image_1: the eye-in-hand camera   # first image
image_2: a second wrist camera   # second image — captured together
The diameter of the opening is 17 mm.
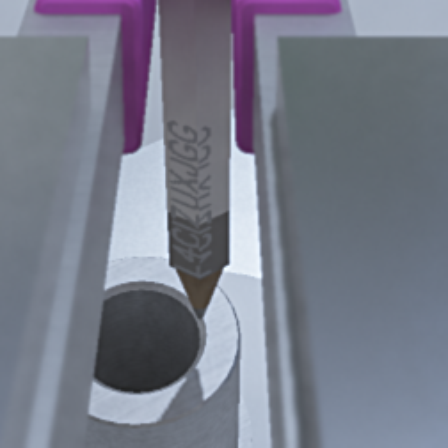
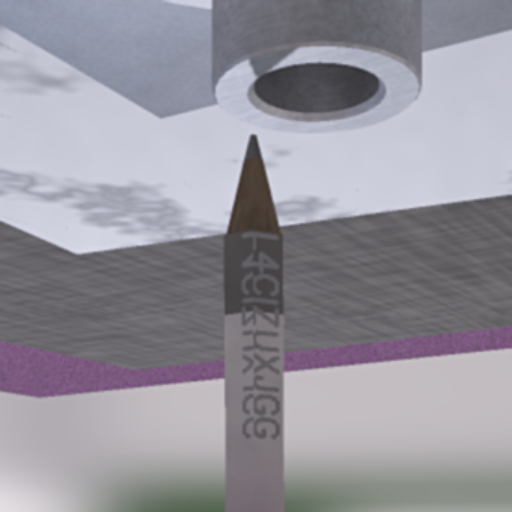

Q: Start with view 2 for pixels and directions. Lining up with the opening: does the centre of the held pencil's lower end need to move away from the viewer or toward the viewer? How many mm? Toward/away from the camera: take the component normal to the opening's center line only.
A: 1 mm away
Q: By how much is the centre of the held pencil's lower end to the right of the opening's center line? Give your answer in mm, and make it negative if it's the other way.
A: -9
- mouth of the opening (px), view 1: (139, 335)
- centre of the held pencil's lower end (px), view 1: (200, 316)
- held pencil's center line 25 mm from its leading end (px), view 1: (198, 193)
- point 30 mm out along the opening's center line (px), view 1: (130, 191)
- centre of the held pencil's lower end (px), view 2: (253, 135)
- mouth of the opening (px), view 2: (316, 94)
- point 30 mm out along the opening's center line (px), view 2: (316, 317)
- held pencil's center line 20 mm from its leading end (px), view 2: (254, 285)
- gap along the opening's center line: 6 mm
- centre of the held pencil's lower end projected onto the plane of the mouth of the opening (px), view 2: (253, 90)
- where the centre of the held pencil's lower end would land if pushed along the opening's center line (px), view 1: (200, 343)
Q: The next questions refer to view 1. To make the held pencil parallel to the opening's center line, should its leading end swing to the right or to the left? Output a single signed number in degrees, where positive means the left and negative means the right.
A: 0
